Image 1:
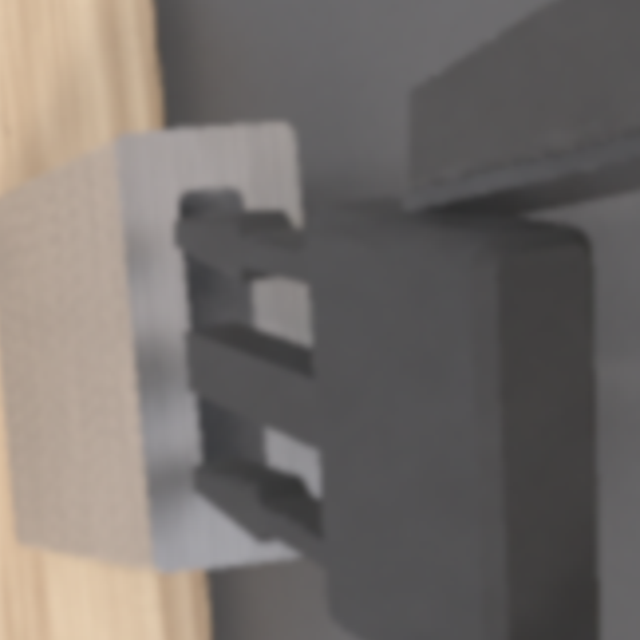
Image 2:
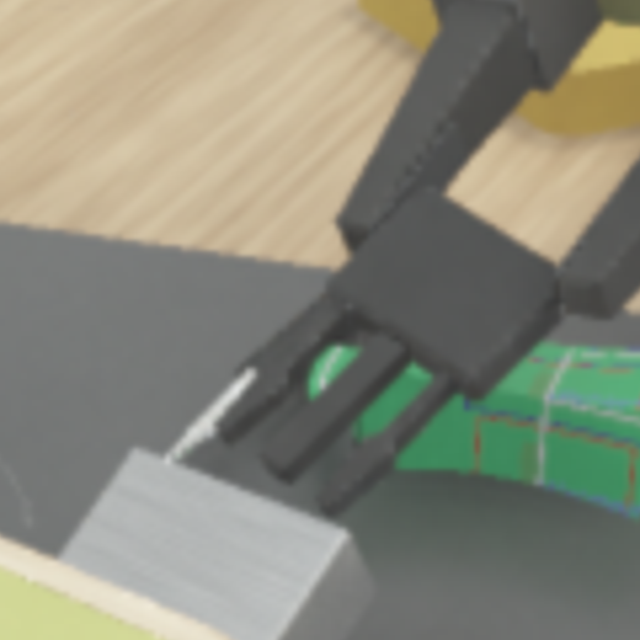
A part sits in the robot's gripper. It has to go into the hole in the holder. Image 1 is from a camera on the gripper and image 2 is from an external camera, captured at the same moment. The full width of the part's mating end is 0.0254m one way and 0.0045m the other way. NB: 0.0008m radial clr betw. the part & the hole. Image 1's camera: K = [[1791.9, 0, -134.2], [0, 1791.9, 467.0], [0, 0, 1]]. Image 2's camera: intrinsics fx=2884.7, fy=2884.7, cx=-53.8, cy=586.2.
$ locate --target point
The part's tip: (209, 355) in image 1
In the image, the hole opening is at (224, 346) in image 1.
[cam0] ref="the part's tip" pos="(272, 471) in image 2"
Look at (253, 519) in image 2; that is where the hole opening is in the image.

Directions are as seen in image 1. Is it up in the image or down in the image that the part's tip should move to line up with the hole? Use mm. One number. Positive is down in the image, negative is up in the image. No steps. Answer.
-0.6
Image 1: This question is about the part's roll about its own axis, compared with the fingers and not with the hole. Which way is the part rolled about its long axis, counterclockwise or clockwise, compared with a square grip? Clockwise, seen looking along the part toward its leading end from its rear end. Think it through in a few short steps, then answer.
Across its leading end, its midline runs from (199, 214) to (219, 490)
Square in the fingers, that would run from (222, 213) to (197, 492)
So it's rolled about 10° counterclockwise
=> Counterclockwise
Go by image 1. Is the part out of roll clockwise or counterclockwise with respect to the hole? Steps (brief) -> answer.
Across its leading end, its midline runs from (199, 214) to (219, 490)
Matched to the hole, that would run from (208, 213) to (210, 491)
So it's rolled about 4° counterclockwise
=> Counterclockwise
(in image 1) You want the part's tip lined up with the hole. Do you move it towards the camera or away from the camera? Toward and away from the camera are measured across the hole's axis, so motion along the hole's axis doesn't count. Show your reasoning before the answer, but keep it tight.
Image 1: leading end at (209, 355), hole at (224, 346)
Image 2: leading end at (272, 471), hole at (253, 519)
Let g be the gap along the axis, d the offset away from image 1's camera, and s the offset downward in image 1
s ≈ 0.6 mm
In image 1 it looks -1.2 mm out along the axis: 0.4 g + 0.92 d = -1.2
In image 2 it looks 7.0 mm out along the axis: 0.94 g - 0.29 d + 0.17 s = 7.0
Solving: g = 6.1 mm, d = -4.0 mm
=> Away
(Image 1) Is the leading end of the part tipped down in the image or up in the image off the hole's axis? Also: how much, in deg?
12° up
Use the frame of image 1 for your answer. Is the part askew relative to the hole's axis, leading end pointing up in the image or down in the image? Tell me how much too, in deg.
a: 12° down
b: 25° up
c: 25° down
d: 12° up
d
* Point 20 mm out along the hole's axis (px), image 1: (332, 331)
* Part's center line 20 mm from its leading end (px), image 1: (323, 401)
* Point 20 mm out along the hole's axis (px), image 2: (328, 408)
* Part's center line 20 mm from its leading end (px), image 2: (371, 372)
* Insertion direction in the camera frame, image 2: [-0.56, 0.79, -0.26]
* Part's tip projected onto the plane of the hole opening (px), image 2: (249, 505)
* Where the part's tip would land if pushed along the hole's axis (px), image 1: (181, 358)
